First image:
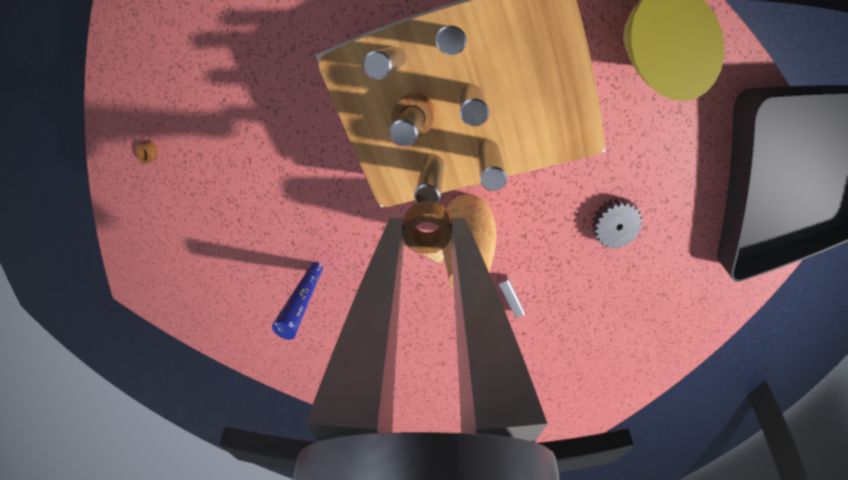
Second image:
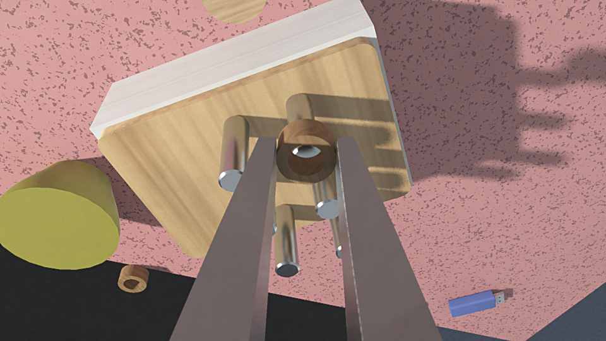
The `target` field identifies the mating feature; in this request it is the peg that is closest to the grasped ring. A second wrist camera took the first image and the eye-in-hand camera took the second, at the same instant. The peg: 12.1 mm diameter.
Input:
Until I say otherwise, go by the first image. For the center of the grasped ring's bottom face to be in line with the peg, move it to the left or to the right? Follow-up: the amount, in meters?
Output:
Left, 0.0022 m

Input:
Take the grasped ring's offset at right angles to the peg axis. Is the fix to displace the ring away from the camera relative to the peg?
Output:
No

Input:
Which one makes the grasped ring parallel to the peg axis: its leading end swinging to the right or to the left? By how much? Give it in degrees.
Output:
Right, 5.7 deg

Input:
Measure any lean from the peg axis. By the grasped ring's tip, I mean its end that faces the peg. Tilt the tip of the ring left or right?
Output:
Right
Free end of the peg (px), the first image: [426, 197]
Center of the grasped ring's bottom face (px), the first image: [427, 220]
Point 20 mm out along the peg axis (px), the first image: [422, 219]
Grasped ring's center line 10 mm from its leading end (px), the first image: [427, 233]
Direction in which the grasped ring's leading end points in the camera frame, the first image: [0.01, -0.59, 0.81]
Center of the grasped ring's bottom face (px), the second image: [306, 143]
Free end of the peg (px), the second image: [306, 158]
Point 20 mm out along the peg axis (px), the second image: [312, 193]
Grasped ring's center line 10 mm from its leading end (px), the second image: [306, 158]
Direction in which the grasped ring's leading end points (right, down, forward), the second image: [0.01, -0.59, 0.81]
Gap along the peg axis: 0.0035 m
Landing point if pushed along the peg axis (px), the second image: [305, 137]
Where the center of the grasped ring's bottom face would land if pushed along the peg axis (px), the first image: [428, 216]

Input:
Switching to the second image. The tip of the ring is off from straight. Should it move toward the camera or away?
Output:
toward

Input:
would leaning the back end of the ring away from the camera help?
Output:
yes
